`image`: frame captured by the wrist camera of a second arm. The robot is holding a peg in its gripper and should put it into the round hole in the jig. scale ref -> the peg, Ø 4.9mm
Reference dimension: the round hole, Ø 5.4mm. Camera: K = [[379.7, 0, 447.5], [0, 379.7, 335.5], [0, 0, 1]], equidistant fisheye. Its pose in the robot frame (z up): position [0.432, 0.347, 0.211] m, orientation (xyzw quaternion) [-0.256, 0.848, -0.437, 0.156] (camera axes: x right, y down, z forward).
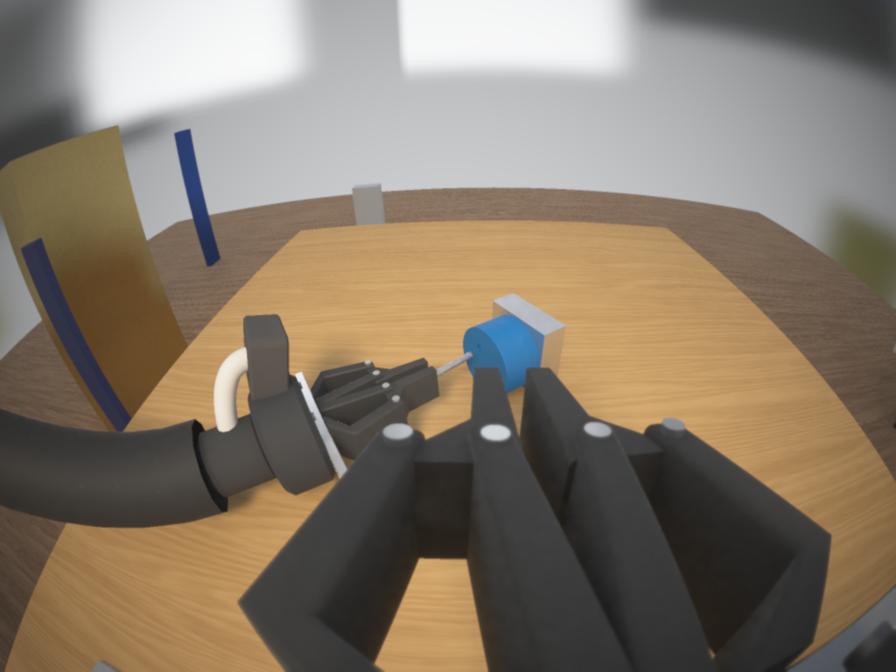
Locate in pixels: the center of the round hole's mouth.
(479, 347)
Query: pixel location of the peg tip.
(470, 354)
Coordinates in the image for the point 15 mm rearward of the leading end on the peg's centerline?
(454, 363)
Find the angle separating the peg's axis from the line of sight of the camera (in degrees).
62
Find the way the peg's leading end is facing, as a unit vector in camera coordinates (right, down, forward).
[0.80, -0.41, 0.44]
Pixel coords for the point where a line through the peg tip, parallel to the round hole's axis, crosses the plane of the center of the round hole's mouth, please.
(481, 350)
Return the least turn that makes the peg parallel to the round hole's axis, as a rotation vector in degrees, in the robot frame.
[3, -1, -5]
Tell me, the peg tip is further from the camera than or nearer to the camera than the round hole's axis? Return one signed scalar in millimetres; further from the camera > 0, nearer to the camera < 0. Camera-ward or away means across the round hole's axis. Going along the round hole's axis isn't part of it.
-2
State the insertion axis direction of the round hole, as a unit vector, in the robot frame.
[-0.40, -0.92, 0.00]
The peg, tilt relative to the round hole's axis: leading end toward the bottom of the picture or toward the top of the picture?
Up
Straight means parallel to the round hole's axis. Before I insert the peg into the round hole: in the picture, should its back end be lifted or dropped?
Lifted
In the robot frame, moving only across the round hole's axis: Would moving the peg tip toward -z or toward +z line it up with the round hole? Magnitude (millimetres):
0 mm
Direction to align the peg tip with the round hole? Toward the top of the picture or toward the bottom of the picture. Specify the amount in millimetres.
2 mm up
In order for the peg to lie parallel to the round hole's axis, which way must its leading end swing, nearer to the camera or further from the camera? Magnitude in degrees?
1 deg nearer
